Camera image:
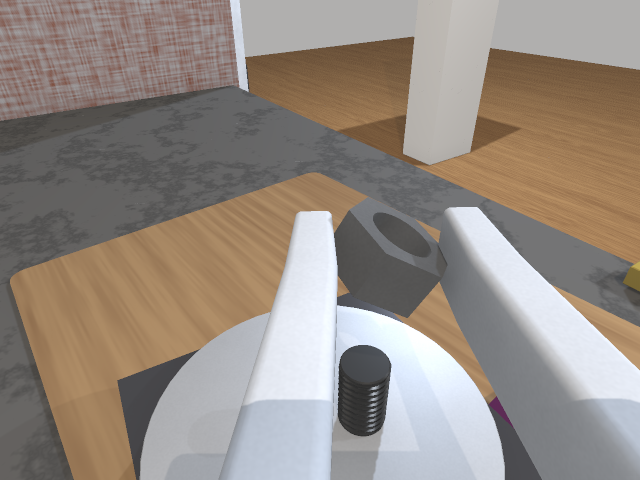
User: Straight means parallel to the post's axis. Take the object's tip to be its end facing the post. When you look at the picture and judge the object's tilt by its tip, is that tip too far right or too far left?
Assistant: The tip is too far left.

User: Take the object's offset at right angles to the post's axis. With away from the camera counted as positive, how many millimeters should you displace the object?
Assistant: 1 mm

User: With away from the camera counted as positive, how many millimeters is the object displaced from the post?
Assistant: -1 mm

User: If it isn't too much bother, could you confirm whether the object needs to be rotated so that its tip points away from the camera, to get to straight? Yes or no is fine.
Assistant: Yes

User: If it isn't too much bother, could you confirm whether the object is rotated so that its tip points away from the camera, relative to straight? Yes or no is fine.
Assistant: No
